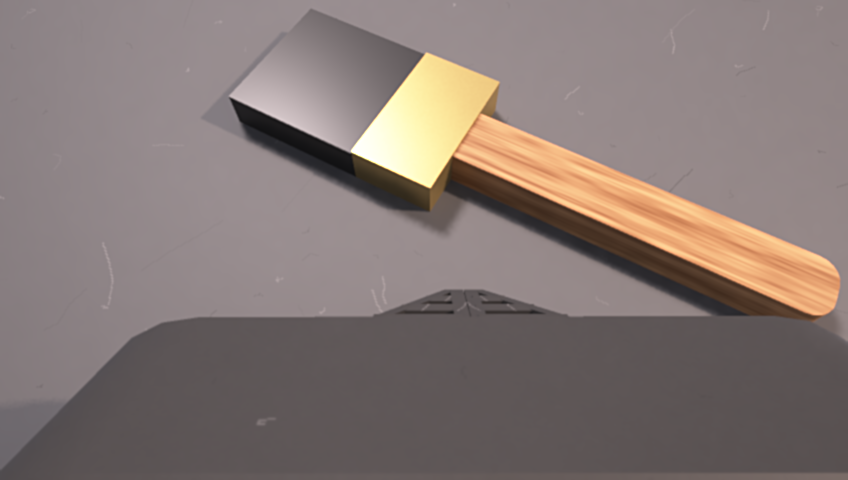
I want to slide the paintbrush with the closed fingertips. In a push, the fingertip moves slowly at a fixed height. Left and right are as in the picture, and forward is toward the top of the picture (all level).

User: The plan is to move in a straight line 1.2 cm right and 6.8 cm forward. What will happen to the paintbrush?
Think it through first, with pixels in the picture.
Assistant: The push goes from (463, 302) to (494, 104).
In the picture, it goes mostly up.
The center of mass is at (465, 146).
The push's line passes right of the center of mass.
Pushing up, right of the center of mass, turns it counterclockwise.
Answer: It slides, and turns counterclockwise by about 20° (seen from above).

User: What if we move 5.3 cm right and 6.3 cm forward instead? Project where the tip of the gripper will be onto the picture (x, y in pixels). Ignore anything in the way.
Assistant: (623, 117)
